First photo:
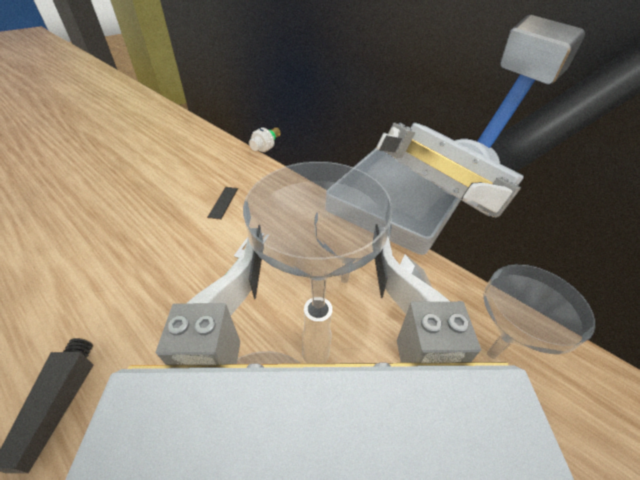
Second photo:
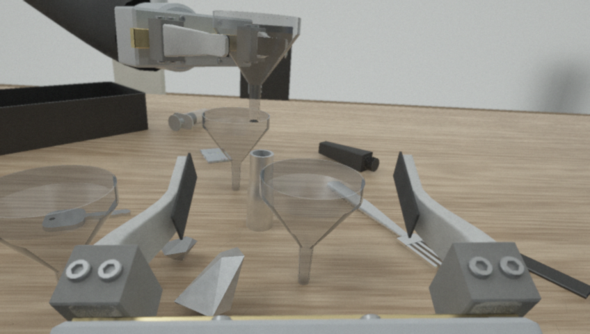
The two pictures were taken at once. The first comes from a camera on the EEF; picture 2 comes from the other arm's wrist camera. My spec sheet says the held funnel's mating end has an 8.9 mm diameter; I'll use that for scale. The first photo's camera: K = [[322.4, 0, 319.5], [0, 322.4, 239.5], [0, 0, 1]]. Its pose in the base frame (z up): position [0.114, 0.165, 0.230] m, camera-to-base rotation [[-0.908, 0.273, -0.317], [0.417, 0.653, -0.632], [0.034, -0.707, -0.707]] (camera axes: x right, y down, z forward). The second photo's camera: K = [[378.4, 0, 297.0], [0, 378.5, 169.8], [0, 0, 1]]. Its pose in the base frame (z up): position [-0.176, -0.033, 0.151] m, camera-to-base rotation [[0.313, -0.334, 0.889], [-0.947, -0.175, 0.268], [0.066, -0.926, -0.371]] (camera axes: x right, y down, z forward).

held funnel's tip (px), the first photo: (318, 302)
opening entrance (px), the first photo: (318, 308)
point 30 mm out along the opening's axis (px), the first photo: (319, 278)
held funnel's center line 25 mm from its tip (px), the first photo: (318, 275)
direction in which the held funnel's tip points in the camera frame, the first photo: [0.00, 0.69, 0.72]
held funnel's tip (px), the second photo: (253, 121)
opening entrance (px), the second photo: (261, 153)
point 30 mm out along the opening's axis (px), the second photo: (263, 112)
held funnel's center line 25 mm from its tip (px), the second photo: (255, 86)
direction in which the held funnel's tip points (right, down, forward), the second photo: [-0.07, 0.94, 0.33]
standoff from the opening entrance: 21.3 mm
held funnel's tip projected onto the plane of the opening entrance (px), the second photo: (253, 149)
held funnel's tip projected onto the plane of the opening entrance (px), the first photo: (317, 323)
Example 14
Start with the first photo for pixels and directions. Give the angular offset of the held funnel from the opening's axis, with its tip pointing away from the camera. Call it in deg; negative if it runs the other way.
1
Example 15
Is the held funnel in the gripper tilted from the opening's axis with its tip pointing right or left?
right
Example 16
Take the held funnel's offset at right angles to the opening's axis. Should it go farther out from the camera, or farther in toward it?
Farther out from the camera, 10.0 mm.
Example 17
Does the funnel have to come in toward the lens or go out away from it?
out
